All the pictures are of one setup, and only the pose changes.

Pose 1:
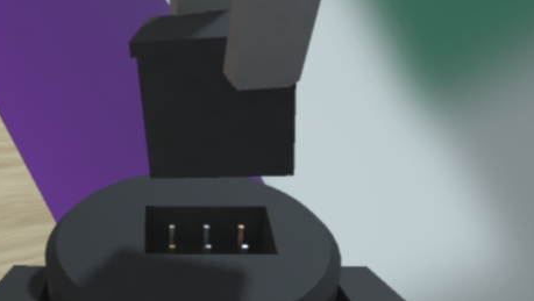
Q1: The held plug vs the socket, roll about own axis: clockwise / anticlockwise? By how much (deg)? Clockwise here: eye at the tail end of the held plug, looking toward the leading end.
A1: Clockwise, 9°

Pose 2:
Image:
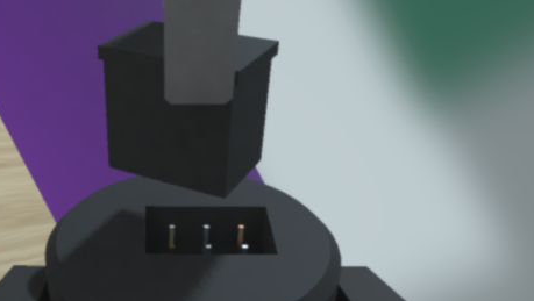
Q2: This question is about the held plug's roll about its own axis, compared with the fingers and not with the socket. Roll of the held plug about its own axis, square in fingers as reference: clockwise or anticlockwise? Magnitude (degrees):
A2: Clockwise, 29°
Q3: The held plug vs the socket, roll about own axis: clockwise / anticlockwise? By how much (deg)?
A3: Clockwise, 29°

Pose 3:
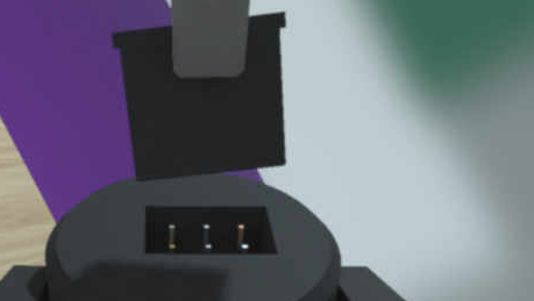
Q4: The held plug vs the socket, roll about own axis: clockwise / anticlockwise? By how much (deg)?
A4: 0°
